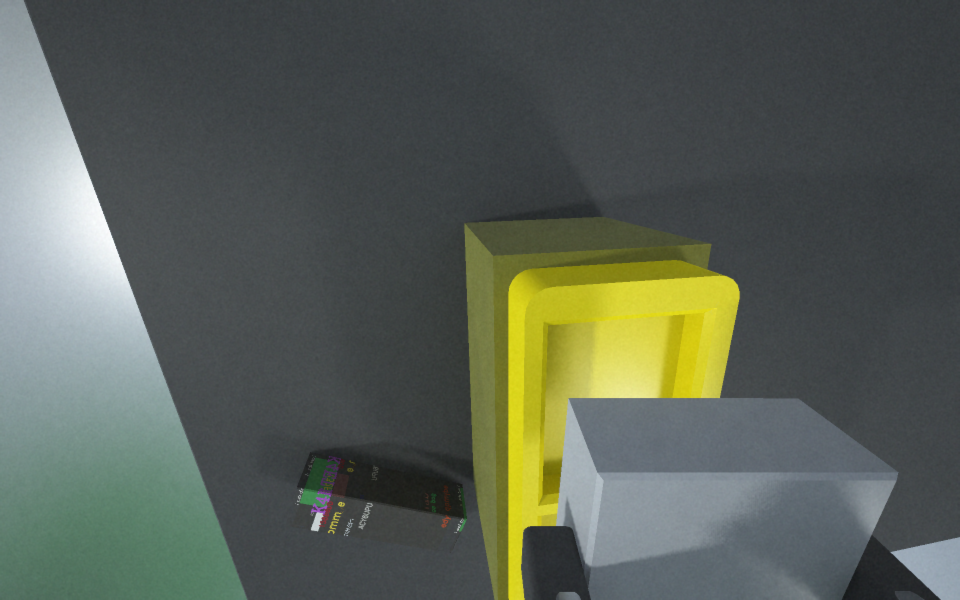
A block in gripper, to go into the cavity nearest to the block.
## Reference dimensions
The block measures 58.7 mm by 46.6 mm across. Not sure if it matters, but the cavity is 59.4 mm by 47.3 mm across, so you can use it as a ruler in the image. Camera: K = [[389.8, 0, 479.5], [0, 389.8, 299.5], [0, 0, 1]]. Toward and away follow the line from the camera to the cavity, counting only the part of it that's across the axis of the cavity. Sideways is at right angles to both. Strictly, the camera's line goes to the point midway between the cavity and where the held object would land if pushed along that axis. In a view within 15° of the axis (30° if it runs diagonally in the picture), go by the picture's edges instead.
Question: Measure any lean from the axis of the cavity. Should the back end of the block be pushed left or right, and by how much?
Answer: Right, 7.1°
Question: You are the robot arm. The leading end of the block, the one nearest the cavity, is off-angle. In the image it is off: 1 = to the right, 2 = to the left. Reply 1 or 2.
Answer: 1
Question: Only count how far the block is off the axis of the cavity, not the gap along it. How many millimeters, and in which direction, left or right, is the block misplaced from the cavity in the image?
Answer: 7.5 mm, left
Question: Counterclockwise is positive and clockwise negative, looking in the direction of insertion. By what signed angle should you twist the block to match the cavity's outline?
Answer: +1.7°
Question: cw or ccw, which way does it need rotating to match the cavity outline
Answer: ccw
